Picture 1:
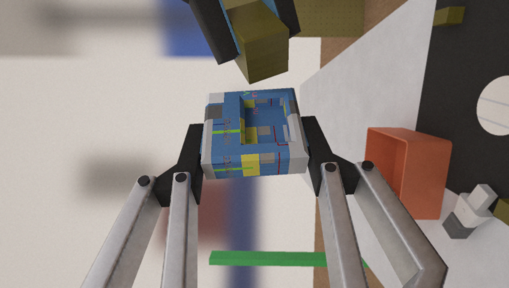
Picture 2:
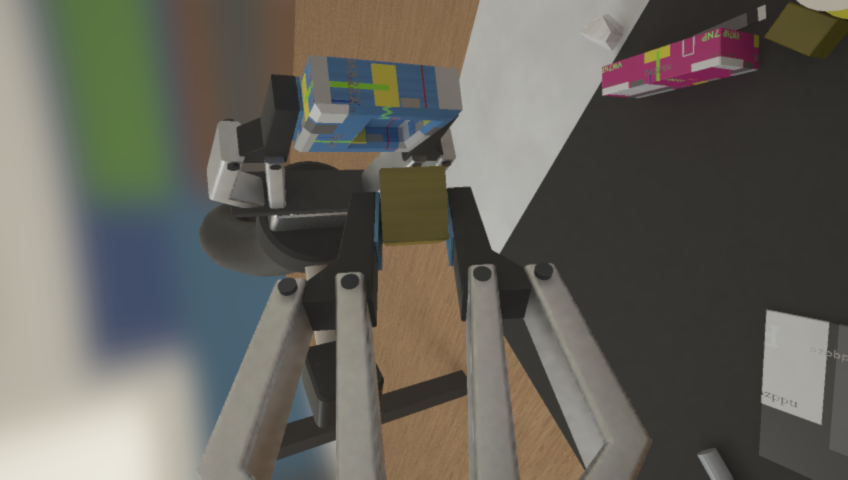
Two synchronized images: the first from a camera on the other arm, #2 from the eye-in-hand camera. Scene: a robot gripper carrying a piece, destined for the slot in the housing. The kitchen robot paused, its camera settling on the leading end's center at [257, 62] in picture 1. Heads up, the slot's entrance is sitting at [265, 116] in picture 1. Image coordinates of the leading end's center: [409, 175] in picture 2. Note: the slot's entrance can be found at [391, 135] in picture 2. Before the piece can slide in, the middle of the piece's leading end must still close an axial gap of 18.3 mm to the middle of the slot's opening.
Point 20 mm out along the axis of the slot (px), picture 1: [265, 84]
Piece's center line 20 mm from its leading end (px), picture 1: [253, 21]
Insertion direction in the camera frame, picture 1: [0.04, 0.60, 0.80]
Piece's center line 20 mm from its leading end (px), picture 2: [413, 239]
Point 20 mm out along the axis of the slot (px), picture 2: [397, 191]
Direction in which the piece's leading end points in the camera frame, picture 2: [-0.06, -1.00, 0.04]
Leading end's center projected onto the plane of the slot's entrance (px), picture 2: [403, 118]
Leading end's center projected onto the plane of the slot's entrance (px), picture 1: [258, 91]
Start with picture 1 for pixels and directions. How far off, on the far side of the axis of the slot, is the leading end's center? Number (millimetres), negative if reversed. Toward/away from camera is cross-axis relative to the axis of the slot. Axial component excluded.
17.7
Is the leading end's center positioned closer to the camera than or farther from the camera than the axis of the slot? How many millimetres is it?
Farther, 17.7 mm
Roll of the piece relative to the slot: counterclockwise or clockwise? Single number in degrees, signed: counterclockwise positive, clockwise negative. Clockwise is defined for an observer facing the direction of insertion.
19
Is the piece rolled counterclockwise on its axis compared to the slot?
Yes
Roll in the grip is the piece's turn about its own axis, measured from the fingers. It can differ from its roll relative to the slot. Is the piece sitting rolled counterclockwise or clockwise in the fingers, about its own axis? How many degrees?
Clockwise, 3°
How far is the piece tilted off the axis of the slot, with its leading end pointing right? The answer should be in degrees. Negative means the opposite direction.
3
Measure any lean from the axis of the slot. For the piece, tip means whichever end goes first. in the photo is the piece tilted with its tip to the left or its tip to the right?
right
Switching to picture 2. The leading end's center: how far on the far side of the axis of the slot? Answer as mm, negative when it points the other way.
-17.5
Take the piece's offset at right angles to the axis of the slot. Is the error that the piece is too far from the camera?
No
